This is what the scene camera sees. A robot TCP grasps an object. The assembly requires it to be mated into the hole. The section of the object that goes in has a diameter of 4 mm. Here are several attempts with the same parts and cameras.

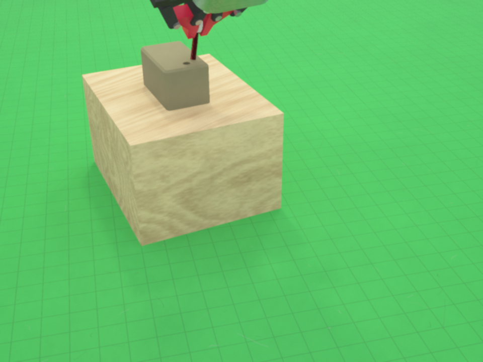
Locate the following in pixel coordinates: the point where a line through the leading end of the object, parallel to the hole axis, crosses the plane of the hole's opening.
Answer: [193, 60]
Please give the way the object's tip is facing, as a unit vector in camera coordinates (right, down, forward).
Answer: [-0.14, 0.90, 0.41]
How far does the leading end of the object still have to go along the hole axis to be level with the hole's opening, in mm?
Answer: 0 mm

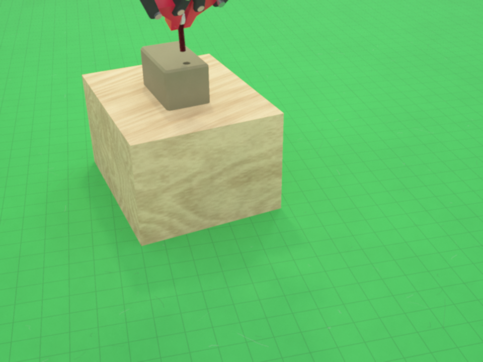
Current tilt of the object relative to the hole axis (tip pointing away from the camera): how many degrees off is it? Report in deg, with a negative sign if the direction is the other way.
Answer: +1
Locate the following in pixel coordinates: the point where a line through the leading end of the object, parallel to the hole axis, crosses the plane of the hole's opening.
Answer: [183, 63]
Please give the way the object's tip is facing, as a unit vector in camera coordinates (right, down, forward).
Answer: [0.04, 0.84, 0.54]
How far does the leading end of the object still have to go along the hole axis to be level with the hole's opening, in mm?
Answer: 8 mm

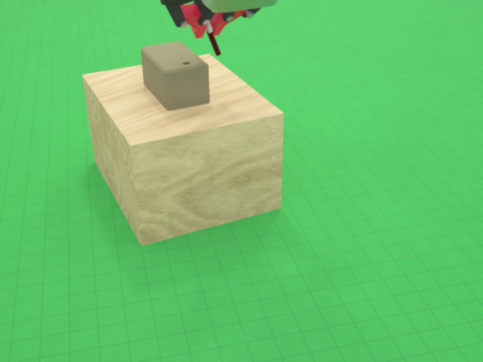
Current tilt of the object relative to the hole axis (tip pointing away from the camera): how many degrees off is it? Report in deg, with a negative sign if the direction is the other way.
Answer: +10
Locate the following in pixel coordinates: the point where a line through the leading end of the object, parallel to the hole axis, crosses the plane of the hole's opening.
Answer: [218, 55]
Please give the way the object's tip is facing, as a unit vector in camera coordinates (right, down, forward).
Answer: [0.31, 0.70, 0.64]
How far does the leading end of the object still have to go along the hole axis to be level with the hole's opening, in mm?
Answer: 1 mm
